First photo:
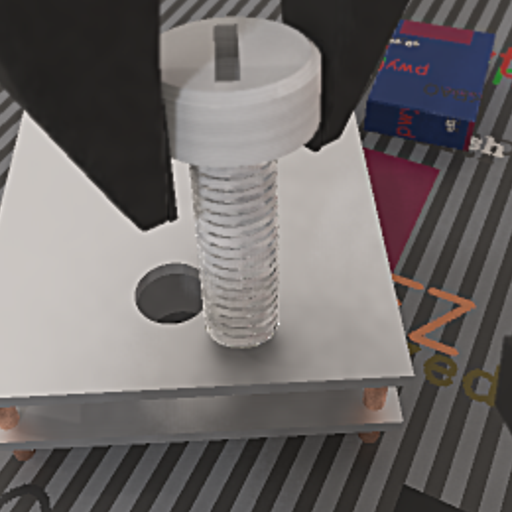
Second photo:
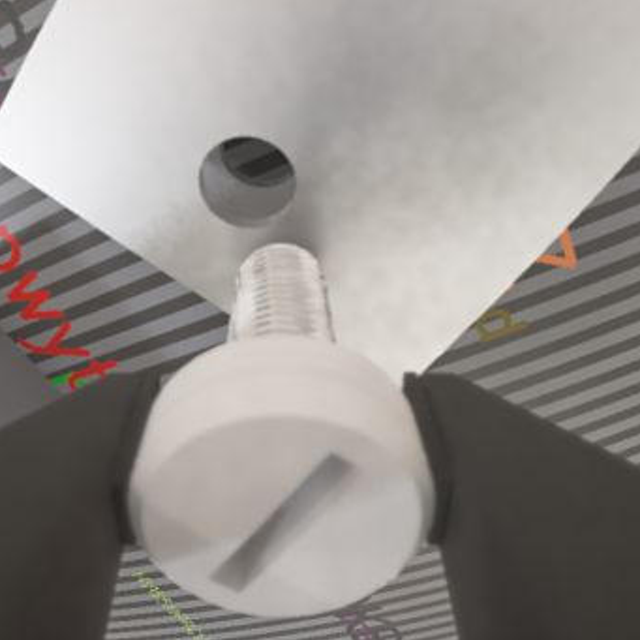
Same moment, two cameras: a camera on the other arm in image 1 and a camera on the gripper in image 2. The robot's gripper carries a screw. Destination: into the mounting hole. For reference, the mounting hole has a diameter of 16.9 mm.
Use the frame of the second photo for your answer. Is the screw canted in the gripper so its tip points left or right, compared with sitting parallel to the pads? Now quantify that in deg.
0.0°
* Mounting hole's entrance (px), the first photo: (172, 292)
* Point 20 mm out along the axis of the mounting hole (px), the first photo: (162, 233)
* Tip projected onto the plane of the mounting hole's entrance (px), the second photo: (283, 275)
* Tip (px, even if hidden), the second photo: (281, 284)
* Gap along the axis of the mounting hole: 3.0 mm
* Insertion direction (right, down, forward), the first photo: [0.05, 0.70, 0.72]
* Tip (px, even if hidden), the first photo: (242, 321)
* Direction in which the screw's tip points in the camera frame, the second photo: [0.00, -0.34, 0.94]
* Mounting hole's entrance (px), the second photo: (247, 183)
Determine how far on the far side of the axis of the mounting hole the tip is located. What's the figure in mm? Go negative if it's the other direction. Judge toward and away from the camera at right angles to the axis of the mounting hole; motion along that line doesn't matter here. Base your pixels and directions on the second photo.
+15.5
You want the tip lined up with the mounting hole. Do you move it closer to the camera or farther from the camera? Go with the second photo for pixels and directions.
Closer
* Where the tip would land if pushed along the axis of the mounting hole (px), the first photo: (242, 329)
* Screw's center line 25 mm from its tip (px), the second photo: (281, 351)
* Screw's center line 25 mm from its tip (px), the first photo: (236, 229)
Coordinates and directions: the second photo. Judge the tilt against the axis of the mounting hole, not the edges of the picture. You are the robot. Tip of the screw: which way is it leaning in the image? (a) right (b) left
b
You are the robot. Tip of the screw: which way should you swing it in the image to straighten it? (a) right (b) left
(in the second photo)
a
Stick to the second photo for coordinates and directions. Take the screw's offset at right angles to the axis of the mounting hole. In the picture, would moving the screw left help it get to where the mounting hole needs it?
Yes
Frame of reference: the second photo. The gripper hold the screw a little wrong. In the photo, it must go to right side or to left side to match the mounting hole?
Left side
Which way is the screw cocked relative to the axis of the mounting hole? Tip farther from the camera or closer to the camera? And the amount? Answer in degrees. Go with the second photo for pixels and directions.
8.7° farther
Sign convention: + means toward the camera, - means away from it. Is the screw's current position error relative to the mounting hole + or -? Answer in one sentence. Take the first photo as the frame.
The error is +.
